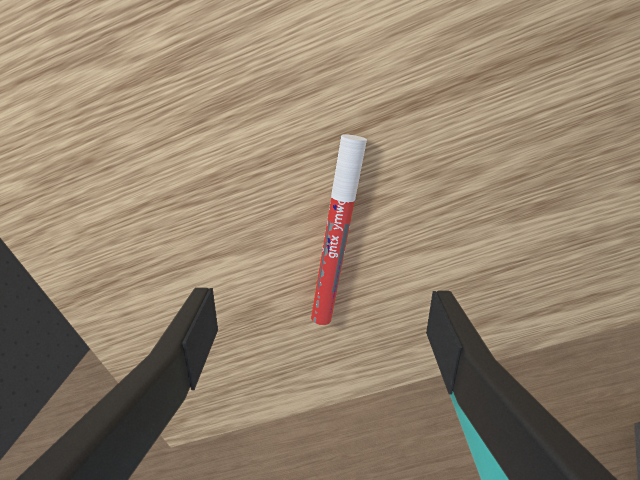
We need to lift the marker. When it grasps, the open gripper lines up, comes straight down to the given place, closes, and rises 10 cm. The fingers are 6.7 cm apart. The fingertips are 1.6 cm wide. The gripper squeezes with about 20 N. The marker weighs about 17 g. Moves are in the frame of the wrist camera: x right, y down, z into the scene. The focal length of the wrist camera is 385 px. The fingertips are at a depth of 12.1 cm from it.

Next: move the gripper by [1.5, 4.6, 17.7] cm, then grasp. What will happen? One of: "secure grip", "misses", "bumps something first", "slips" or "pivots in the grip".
slips

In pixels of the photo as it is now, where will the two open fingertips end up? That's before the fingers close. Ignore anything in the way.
[296, 327] and [383, 328]
